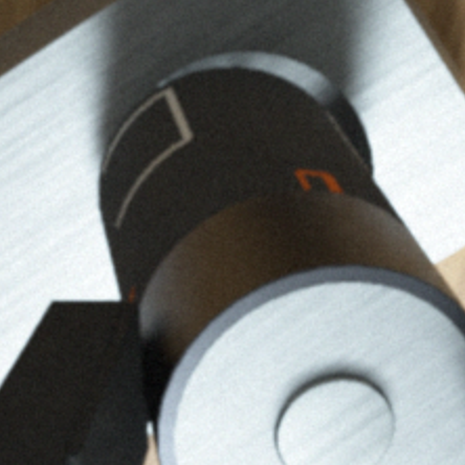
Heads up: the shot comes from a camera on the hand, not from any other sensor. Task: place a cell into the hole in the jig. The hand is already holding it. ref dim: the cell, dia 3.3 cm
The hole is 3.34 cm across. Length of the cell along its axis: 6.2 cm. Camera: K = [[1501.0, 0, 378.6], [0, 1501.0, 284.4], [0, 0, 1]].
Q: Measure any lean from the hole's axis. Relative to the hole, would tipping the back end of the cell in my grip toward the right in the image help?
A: No

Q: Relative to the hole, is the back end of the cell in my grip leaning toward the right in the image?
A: Yes

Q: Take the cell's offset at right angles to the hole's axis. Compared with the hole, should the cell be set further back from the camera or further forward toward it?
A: Further forward

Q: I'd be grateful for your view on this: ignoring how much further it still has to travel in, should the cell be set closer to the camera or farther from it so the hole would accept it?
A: closer

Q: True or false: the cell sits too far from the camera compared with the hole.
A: True

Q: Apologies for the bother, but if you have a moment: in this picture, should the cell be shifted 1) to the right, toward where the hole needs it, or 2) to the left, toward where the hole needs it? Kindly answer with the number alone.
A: 1

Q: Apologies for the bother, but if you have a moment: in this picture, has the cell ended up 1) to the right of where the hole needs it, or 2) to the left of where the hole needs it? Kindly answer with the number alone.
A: 2
